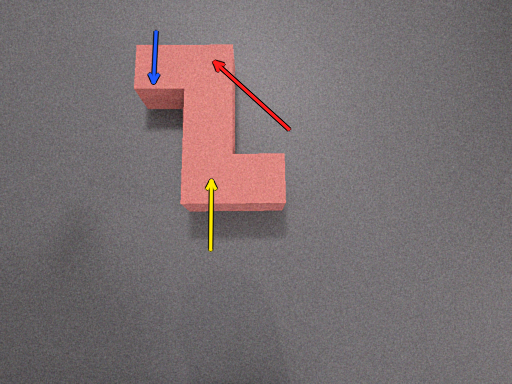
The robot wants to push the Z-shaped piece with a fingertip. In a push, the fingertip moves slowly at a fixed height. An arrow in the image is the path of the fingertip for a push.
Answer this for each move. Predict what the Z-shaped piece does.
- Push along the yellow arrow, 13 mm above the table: It slides along with almost no turn.
